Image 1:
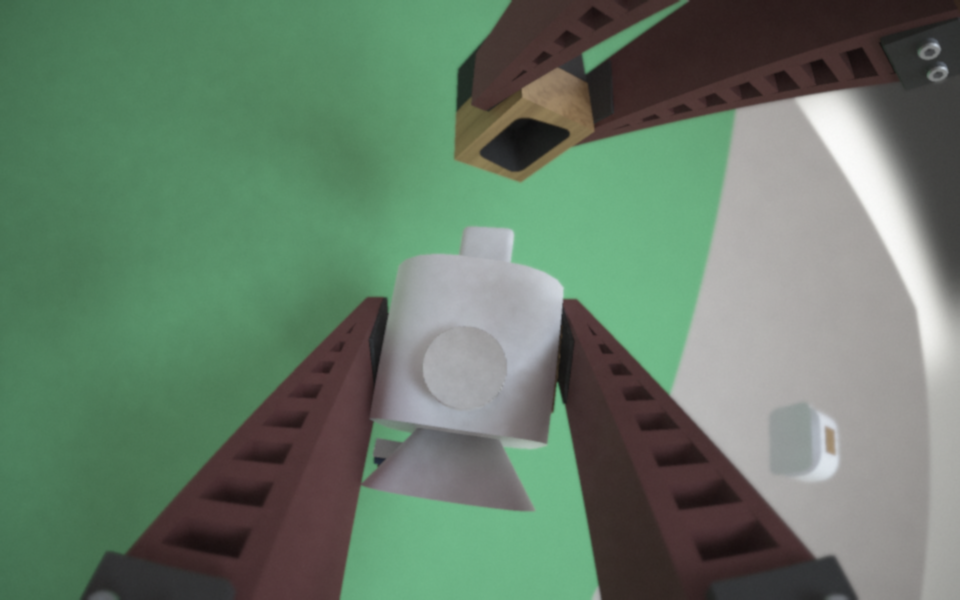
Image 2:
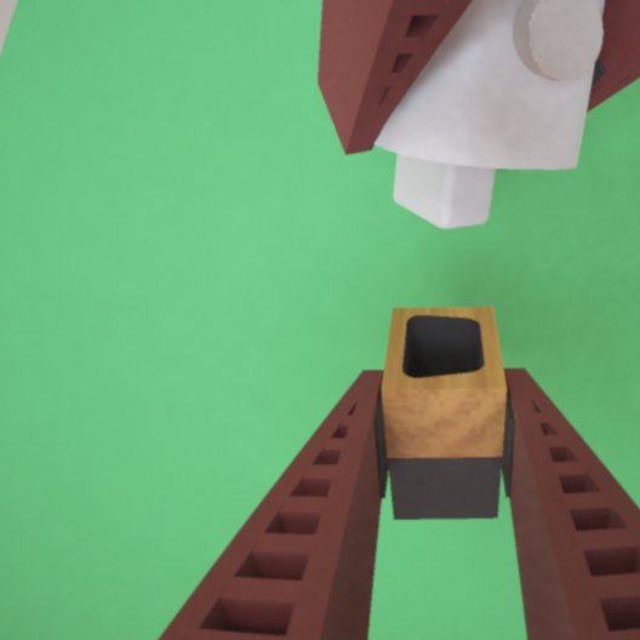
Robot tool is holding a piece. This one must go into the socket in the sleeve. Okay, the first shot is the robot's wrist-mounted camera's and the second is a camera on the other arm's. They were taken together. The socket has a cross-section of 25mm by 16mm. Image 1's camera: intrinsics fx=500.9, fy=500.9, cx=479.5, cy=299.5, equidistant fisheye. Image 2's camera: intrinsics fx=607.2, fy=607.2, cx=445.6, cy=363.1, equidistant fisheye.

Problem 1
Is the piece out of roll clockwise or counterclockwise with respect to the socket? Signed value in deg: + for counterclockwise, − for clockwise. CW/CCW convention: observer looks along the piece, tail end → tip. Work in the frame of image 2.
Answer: +31

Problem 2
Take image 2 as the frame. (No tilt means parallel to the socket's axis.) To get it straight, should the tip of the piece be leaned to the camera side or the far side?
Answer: Lean it 3° to the far side.

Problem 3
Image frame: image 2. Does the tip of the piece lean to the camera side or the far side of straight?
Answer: It leans to the camera side, by 3°.

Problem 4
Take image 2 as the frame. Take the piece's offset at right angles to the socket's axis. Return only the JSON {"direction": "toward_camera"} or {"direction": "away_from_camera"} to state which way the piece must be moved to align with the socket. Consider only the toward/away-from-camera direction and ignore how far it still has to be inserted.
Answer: {"direction": "toward_camera"}

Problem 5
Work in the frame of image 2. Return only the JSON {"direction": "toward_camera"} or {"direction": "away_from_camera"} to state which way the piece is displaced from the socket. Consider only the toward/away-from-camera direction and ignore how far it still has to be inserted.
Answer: {"direction": "away_from_camera"}

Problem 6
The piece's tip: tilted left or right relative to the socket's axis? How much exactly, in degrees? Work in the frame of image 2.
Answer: 7° left
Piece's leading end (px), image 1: [487, 243]
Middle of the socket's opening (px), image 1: [521, 145]
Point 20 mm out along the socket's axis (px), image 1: [524, 211]
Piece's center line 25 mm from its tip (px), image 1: [474, 332]
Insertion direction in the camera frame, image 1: [0.00, -0.95, 0.30]
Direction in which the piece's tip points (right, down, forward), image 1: [0.14, -0.94, 0.32]
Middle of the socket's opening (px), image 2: [443, 343]
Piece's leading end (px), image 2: [441, 212]
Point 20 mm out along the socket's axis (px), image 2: [442, 253]
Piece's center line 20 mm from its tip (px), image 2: [452, 119]
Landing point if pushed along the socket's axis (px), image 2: [442, 305]
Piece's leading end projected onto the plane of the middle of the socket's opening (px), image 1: [487, 173]
